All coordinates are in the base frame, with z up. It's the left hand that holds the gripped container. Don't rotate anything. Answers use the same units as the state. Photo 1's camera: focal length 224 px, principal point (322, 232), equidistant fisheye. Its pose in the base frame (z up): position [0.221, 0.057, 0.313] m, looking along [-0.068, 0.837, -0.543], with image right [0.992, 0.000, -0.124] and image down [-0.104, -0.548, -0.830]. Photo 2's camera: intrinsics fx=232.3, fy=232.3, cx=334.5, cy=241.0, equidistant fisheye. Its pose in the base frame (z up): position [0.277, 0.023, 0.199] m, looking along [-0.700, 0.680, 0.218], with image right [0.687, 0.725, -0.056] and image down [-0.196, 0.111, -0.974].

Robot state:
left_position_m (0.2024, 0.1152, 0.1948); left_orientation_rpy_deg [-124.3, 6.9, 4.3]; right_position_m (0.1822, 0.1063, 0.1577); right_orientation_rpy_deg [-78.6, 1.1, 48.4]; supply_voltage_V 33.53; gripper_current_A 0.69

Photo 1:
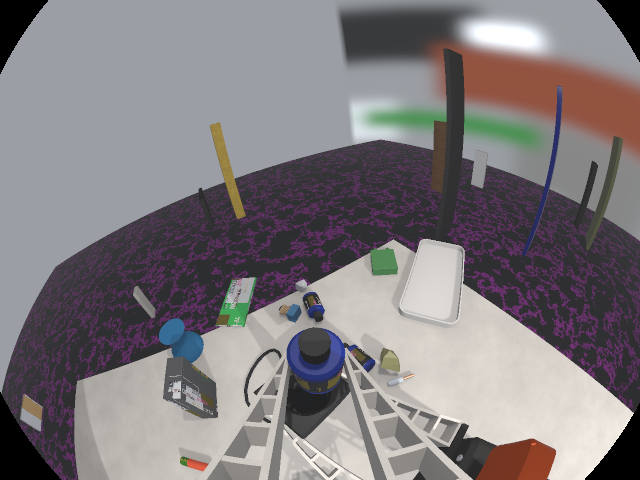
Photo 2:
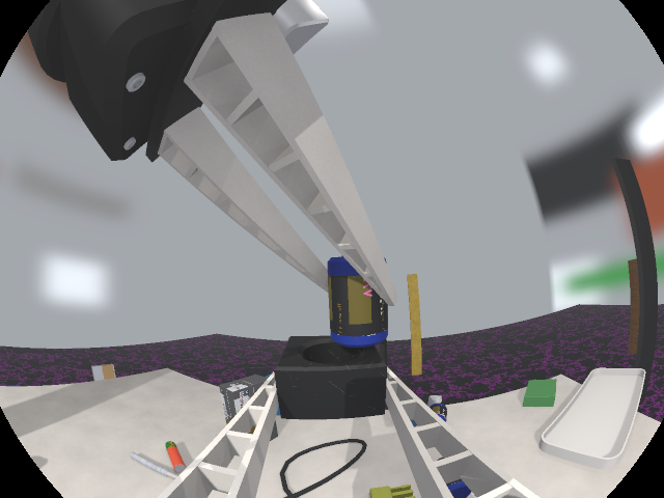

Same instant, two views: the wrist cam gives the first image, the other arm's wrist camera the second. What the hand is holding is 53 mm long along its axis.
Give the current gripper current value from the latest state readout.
0.69 A
